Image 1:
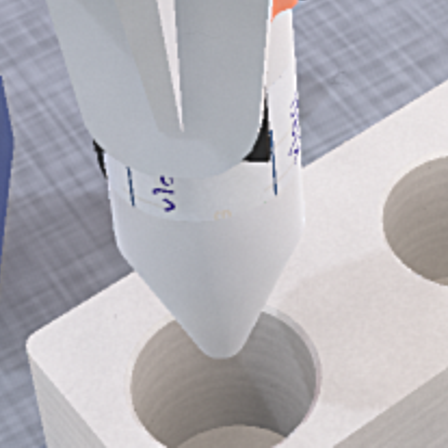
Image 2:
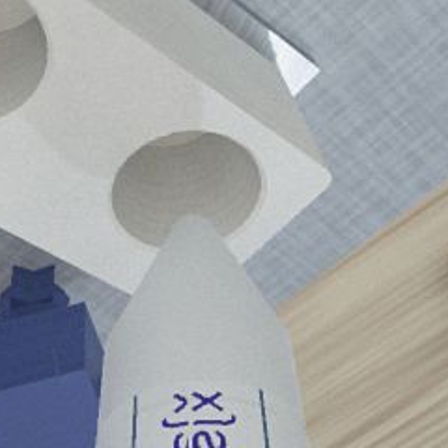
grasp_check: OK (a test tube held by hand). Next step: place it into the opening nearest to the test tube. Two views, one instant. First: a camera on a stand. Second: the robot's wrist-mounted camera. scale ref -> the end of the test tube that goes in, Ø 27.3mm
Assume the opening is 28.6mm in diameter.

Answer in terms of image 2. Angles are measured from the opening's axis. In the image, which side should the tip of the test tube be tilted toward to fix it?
Left

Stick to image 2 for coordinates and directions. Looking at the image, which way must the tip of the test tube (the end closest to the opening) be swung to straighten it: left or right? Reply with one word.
left
